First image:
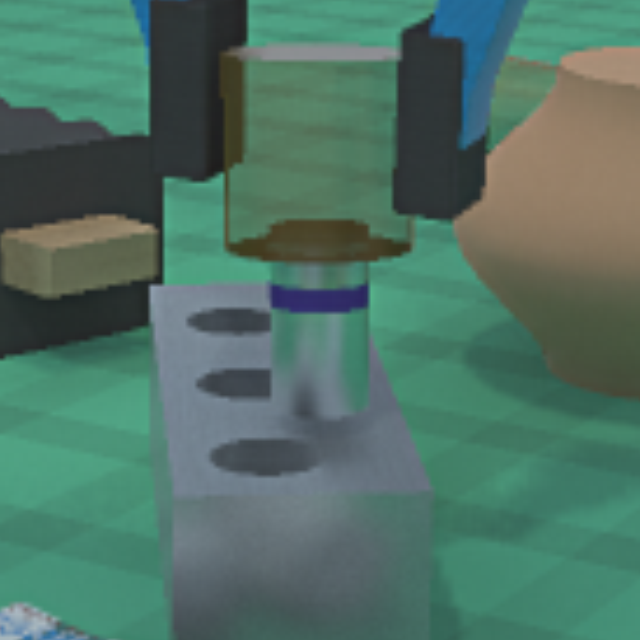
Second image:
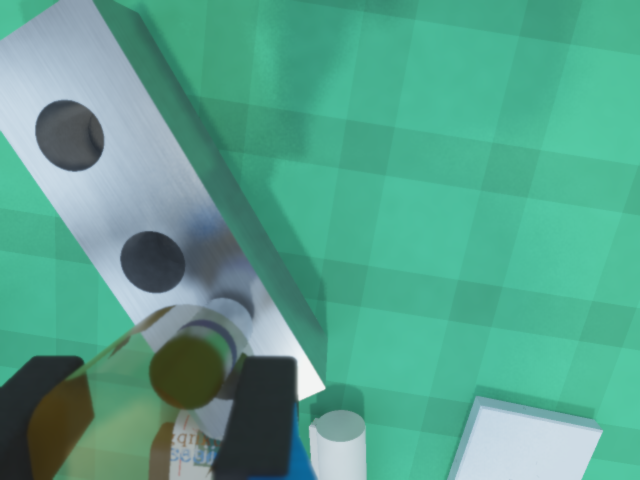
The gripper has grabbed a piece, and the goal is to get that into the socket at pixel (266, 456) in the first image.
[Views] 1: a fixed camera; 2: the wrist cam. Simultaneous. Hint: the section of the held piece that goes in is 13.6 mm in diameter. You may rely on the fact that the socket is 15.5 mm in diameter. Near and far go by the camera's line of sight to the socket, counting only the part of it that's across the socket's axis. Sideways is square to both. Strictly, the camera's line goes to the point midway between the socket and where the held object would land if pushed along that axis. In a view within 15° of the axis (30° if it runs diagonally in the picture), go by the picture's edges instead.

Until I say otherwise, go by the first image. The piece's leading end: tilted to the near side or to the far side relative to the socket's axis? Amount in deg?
5 degrees to the near side

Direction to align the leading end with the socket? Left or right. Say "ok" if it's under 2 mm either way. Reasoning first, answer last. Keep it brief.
Leading end at (320, 407), socket at (266, 456)
Gap along the axis ≈ 2.8 mm
Pushed straight in, it lands at (320, 426)
Its miss has a component of 53.0 px right
Scale that way ≈ 7.41 px/mm
Offset = 53.0 / 7.41 = 7.2 mm
Answer: Left

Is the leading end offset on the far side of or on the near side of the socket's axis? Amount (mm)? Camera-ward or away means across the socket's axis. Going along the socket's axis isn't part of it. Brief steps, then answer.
The first image: leading end at (320, 407), socket at (266, 456)
The second image: leading end at (225, 324), socket at (225, 373)
Let g be the gap along the axis, d the offset away from the first image's camera, and s the offset to the right in the first image
s ≈ 7.2 mm
In the first image it looks 6.8 mm out along the axis: 0.95 g + 0.32 d = 6.8
In the second image it looks -10.1 mm out along the axis: 0.56 g - 0.56 d - 0.61 s = -10.1
Solving: g = 2.8 mm, d = 13.0 mm
Answer: 13.0 mm to the far side
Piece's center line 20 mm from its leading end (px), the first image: (319, 264)
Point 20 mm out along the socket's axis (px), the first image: (268, 311)
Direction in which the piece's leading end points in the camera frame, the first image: [-0.01, 0.98, 0.21]
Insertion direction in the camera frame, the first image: [-0.04, 0.96, 0.29]
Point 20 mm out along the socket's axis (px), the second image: (202, 425)
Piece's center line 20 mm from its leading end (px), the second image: (194, 363)
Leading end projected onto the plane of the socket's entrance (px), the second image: (227, 319)

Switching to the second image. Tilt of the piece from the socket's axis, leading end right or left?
Right

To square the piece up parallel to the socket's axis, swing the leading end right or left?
Left
